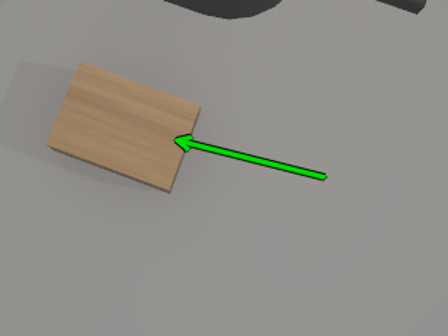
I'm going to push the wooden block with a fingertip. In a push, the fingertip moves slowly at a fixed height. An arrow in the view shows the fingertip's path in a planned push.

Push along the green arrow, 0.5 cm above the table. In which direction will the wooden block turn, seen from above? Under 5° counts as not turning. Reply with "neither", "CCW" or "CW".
neither
